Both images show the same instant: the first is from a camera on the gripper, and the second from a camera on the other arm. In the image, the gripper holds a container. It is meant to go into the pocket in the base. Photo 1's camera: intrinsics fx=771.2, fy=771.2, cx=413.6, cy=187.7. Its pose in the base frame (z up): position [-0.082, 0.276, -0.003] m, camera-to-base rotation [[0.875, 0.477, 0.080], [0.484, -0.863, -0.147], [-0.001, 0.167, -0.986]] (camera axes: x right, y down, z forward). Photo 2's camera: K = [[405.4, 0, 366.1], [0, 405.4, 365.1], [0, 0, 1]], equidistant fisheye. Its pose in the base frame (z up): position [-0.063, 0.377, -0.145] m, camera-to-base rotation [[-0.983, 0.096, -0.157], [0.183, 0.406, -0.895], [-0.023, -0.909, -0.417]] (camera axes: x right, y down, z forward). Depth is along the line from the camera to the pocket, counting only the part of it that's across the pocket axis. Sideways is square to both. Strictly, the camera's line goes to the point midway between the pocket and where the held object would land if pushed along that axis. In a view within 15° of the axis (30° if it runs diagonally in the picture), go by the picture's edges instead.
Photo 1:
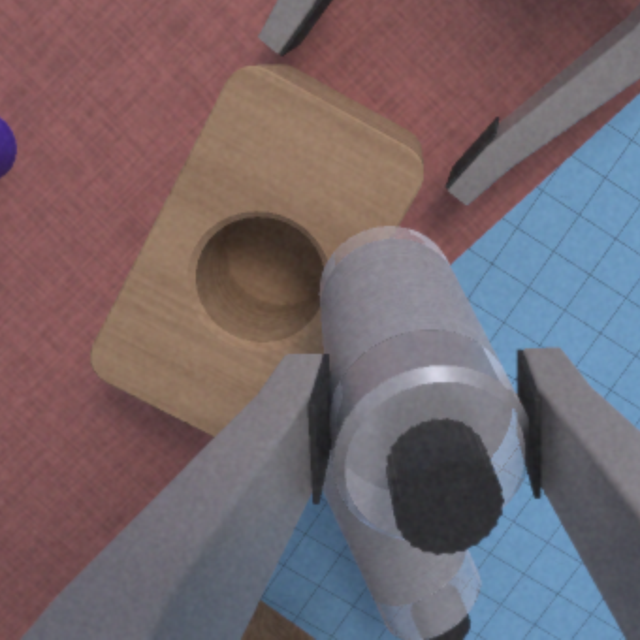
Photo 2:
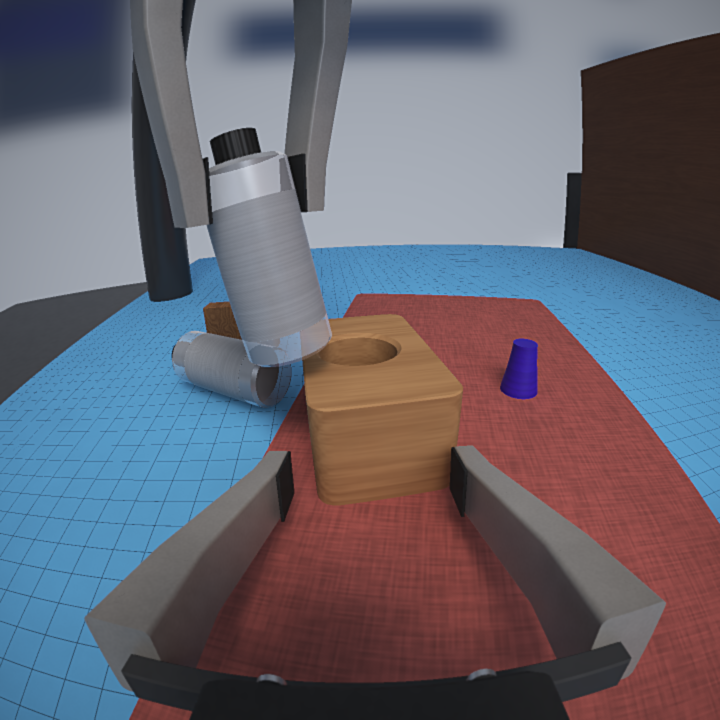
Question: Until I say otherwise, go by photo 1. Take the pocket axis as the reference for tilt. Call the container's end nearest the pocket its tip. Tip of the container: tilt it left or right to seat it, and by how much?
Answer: Right by 11°

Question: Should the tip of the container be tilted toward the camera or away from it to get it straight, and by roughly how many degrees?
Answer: Away from the camera, 3°

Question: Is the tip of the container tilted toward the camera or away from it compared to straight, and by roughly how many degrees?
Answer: Toward the camera, 3°

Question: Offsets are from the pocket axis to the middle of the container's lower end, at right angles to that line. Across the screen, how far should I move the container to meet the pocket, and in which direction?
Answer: 33.5 mm to the left

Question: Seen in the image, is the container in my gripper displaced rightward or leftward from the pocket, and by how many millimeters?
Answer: Rightward, 33.5 mm

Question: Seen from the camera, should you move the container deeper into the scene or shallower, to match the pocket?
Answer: Deeper

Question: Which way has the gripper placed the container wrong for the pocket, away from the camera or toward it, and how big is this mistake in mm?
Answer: Toward the camera, 16.0 mm.

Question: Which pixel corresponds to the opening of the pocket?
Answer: [259, 282]

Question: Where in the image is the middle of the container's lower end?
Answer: [386, 286]

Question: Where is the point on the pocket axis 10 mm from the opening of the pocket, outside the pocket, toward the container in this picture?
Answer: [252, 292]

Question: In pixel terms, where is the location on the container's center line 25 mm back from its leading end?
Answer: [397, 327]

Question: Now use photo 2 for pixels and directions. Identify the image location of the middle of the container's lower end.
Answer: [291, 349]

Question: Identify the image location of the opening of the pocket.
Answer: [358, 347]

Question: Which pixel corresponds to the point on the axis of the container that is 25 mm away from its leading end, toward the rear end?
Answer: [274, 293]

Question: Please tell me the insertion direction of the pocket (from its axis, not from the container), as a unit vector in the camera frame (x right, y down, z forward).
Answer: [0.02, 0.91, 0.42]

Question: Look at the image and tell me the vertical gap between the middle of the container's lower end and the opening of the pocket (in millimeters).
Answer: 10.2

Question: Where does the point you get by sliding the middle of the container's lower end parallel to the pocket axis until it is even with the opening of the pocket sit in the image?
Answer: [293, 371]

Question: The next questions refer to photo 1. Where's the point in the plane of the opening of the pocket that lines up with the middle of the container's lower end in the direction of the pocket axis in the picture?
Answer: [387, 276]
